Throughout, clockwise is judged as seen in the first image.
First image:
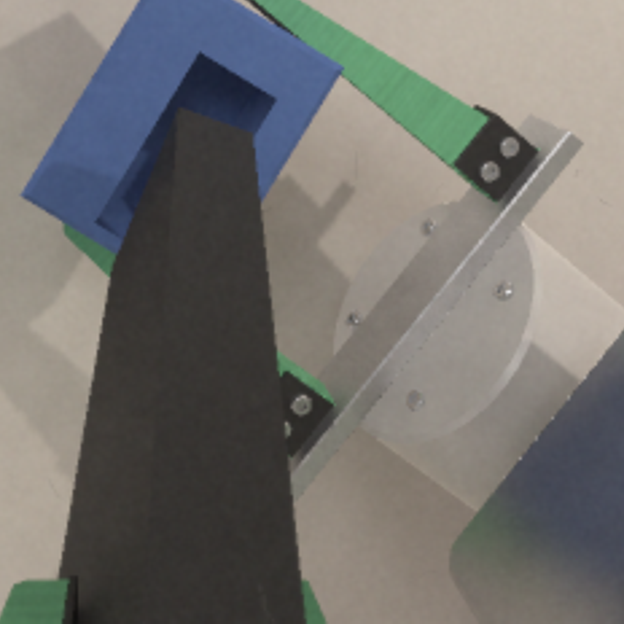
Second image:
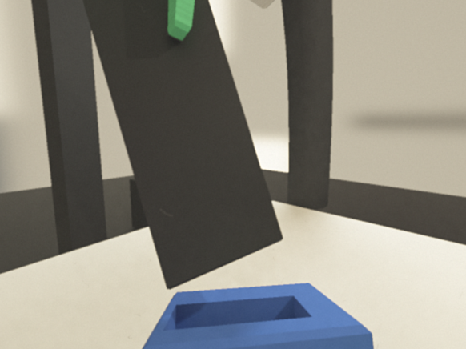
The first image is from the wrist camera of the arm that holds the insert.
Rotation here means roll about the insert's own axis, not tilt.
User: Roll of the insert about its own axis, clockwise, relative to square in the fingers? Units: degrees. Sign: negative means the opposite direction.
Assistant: 21
